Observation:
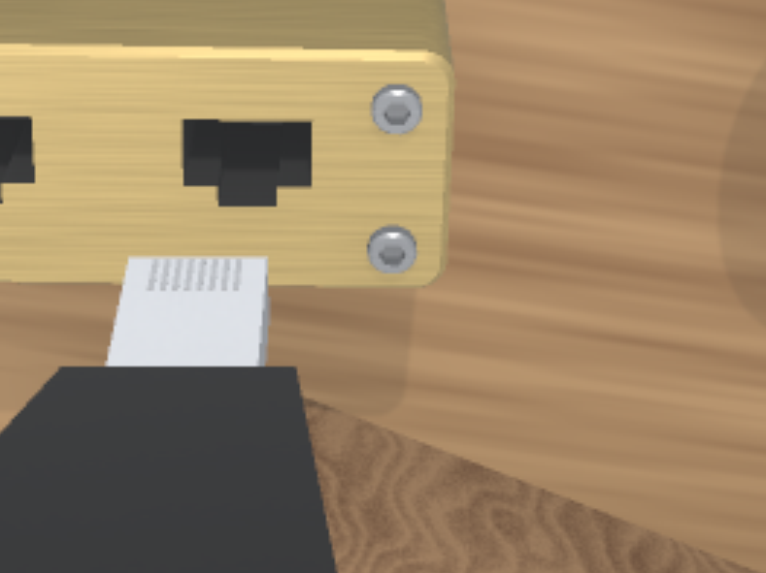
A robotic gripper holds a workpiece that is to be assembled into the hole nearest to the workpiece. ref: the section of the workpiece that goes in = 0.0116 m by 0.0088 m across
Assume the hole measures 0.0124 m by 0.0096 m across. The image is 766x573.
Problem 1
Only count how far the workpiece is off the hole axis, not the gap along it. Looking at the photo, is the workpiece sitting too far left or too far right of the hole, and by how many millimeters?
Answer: Too far left, 2.5 mm

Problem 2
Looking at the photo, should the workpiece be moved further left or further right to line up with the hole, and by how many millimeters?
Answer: Further right, 2.5 mm

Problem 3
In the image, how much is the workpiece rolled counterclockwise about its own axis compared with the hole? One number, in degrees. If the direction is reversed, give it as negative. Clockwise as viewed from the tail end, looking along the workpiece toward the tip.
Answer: 1

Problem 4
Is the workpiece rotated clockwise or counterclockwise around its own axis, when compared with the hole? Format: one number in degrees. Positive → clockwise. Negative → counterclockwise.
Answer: -1

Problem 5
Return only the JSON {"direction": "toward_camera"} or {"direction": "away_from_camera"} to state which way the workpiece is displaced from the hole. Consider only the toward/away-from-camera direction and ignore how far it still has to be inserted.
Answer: {"direction": "away_from_camera"}

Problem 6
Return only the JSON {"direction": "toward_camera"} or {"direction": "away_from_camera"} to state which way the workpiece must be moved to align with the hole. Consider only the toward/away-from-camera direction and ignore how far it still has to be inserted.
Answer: {"direction": "toward_camera"}

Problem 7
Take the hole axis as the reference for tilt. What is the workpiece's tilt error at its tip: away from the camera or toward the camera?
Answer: The tip is off by 6° toward the camera.

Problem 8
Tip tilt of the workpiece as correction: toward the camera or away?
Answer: As correction, the tip should be tilted 6° away from the camera.

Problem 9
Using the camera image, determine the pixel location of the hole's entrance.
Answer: x=247, y=154

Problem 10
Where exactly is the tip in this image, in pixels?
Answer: x=200, y=285

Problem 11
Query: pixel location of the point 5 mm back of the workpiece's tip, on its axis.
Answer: x=193, y=330

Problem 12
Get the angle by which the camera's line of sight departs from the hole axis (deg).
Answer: 33°

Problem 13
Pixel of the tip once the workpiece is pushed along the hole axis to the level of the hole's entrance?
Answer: x=217, y=175
